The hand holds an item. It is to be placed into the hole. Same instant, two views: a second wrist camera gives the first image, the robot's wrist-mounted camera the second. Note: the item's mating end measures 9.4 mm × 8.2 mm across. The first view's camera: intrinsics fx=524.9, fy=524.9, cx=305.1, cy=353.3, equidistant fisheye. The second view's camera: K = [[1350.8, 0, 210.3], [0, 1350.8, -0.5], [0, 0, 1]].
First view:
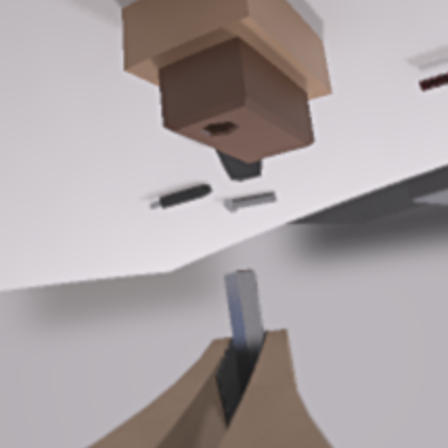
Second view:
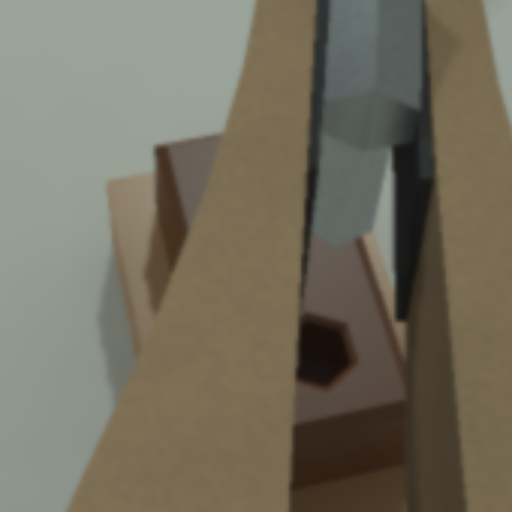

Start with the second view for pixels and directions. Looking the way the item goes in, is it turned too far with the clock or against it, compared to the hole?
With it

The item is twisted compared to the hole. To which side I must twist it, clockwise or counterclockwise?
Counterclockwise

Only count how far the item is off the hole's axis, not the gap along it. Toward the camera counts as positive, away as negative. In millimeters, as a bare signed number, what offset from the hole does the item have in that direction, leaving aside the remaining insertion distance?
2.9
